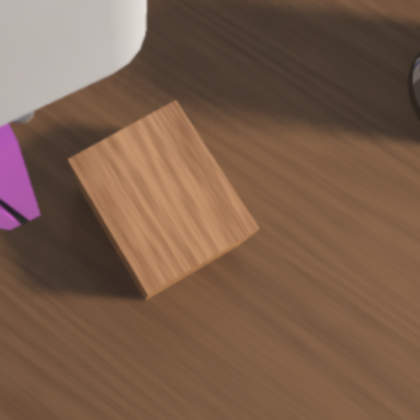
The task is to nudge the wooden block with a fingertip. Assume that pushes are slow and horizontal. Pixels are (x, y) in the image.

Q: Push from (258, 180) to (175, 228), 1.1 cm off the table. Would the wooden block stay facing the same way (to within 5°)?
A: No
